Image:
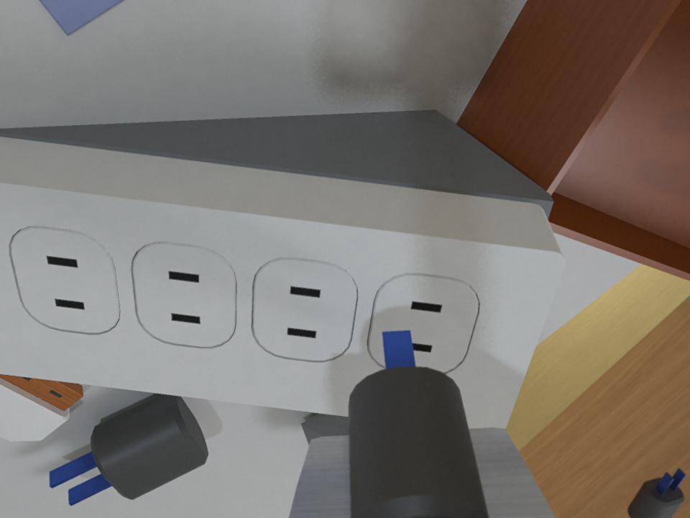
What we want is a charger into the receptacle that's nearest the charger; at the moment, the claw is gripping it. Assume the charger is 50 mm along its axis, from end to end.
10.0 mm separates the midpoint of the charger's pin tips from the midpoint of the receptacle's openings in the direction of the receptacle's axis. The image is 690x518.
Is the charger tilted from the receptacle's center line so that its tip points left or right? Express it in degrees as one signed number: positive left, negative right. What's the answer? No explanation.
4
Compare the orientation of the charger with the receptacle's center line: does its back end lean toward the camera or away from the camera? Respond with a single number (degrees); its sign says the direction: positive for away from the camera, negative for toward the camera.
2
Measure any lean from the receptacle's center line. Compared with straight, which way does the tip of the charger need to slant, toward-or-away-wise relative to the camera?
Away from the camera
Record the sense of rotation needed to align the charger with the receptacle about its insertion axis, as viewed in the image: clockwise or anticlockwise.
clockwise
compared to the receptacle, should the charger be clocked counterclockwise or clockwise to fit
clockwise
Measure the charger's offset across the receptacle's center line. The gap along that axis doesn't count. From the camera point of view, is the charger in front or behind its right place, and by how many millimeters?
In front, 1 mm
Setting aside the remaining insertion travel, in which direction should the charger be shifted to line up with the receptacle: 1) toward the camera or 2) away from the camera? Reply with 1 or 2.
2
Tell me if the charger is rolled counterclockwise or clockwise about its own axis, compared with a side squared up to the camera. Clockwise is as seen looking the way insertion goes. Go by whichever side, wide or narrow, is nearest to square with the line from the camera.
clockwise
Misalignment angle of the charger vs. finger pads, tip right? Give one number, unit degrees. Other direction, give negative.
0
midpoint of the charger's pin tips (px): (396, 353)
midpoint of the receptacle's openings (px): (421, 327)
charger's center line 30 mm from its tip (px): (409, 462)
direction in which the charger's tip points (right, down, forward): [-0.01, -0.56, 0.83]
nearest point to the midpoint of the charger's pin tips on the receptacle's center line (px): (423, 355)
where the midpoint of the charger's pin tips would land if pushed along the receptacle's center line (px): (396, 325)
